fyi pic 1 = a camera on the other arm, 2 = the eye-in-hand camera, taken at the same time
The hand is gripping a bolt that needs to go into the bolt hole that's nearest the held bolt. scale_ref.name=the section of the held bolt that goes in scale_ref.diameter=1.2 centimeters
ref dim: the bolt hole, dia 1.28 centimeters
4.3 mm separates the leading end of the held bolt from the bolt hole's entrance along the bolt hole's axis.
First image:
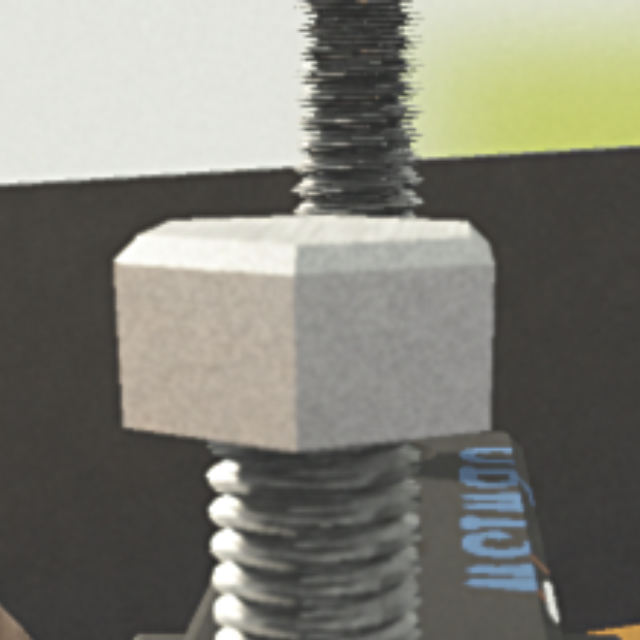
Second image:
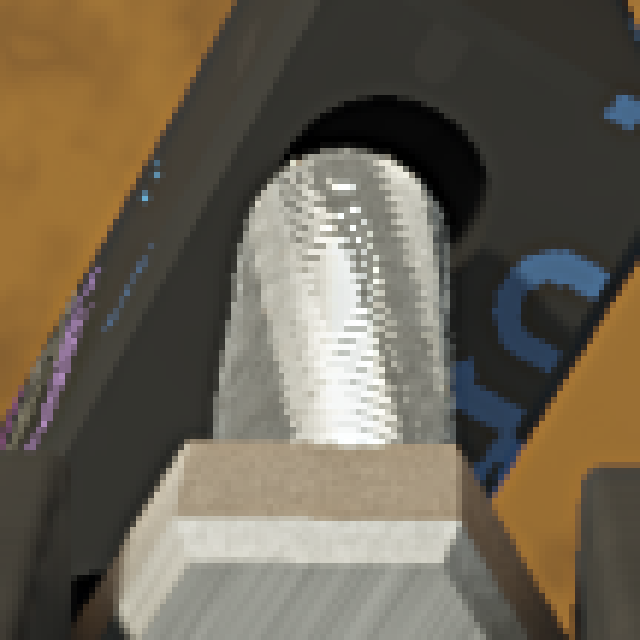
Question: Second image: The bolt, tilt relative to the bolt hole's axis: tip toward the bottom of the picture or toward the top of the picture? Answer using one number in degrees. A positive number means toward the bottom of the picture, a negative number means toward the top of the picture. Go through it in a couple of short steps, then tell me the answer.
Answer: Tip at (345, 244)
50 mm back along its center line: (324, 587)
If it were straight, that would be at (342, 544)
The difference has a component of 43.5 px toward the bottom of the picture
At about 21.71 px/mm, that's 43.5 / 21.71 = 2.0 mm
Its rear end leans asin(2.0 / 50) = 2° that way, so its tip points toward the top of the picture
Answer: -2
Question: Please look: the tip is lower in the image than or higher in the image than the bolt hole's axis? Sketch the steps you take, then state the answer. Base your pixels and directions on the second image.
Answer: Tip at (345, 244), bolt hole at (382, 202)
Gap along the axis ≈ 4.3 mm
Pushed straight in, it lands at (345, 225)
Its miss has a component of 23.4 px toward the bottom of the picture
Scale that way ≈ 16.56 px/mm
Offset = 23.4 / 16.56 = 1.4 mm
Answer: lower
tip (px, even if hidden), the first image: (358, 413)
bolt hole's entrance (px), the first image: (371, 452)
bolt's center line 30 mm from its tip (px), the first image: (358, 80)
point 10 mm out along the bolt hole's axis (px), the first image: (371, 350)
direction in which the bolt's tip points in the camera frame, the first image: [0.00, 0.92, 0.40]
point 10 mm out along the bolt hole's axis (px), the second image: (383, 246)
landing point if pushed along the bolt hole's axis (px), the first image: (358, 457)
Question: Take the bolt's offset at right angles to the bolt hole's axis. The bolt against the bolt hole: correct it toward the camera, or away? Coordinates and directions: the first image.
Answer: away
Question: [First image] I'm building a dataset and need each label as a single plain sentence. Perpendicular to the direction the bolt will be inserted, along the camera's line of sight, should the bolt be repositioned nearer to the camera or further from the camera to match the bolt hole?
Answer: It should be repositioned further from the camera.
